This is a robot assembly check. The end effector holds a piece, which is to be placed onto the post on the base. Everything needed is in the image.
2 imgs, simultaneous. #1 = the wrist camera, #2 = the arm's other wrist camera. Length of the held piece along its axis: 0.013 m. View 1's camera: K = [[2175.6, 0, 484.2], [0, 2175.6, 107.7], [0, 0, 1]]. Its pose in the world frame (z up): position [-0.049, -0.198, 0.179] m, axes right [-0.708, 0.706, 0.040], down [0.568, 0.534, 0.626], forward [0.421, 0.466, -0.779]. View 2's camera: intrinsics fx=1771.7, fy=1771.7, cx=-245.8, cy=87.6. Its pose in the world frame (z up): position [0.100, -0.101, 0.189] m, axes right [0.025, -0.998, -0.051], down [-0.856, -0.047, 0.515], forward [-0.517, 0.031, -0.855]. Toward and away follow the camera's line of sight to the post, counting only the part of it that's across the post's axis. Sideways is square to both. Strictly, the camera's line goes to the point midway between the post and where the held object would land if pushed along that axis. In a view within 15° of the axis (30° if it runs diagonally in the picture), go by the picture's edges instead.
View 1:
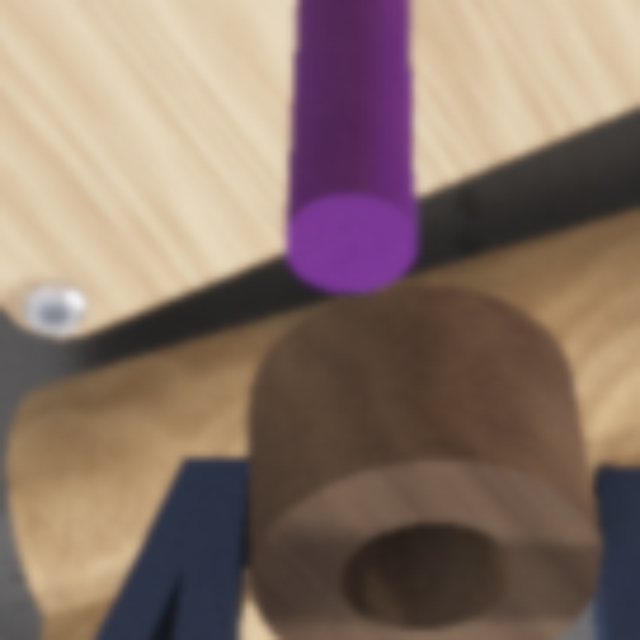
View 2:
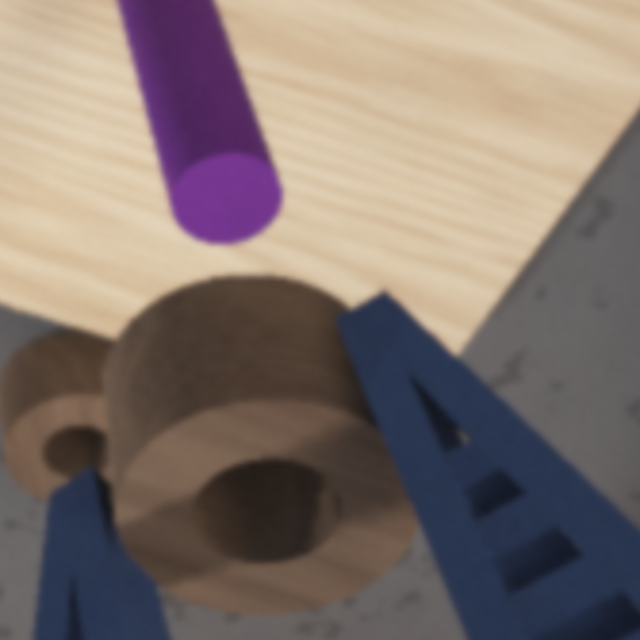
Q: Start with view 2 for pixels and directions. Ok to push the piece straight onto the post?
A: No. Swing the piece's rear end 3° to the right, pivoting on its leading end. Shift the piece 2.7 mm to the right and 3.6 mm nearer to the camera. Then slide it straight on.

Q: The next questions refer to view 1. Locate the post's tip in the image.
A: [350, 244]

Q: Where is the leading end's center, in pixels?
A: [412, 398]

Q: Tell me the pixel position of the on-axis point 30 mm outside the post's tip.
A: [345, 615]

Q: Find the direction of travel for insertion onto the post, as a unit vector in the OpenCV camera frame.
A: [-0.04, -0.63, 0.78]

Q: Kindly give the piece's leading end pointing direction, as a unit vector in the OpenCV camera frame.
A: [-0.09, -0.64, 0.76]

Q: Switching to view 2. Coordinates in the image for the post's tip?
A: [226, 200]

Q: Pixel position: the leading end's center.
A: [240, 378]

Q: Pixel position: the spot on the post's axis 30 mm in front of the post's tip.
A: [310, 471]

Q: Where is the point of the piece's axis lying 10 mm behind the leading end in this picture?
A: [259, 478]

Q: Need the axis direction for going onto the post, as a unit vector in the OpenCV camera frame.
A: [0.05, -0.52, 0.86]

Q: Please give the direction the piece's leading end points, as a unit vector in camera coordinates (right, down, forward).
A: [0.11, -0.53, 0.84]

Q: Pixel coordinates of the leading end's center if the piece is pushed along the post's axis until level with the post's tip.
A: [203, 244]

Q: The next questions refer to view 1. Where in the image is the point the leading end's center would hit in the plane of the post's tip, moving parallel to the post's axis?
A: [408, 217]
